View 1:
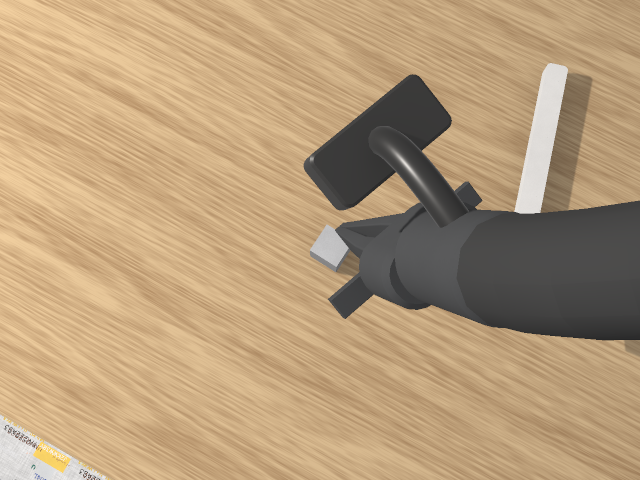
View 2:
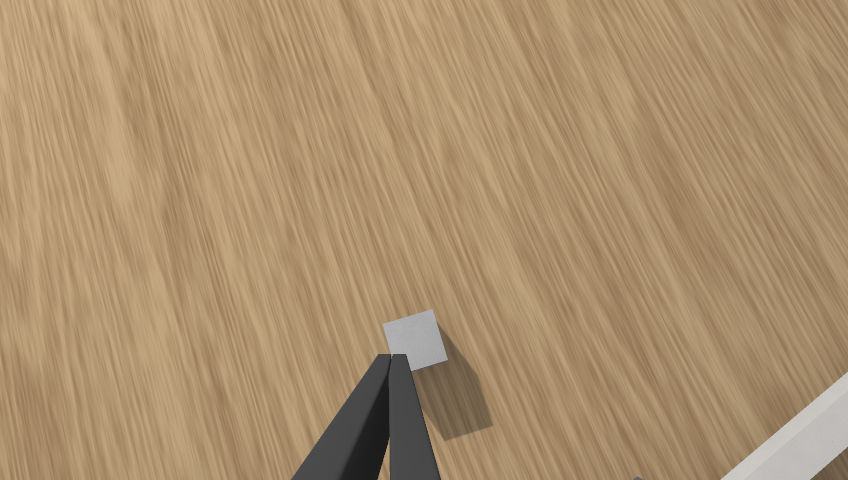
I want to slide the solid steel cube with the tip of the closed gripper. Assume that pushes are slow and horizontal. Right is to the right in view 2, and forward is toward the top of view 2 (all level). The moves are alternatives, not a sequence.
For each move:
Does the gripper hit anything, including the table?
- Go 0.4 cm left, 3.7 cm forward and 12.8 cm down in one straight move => Yes
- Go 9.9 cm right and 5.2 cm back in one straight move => No
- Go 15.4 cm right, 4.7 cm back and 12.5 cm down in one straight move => Yes
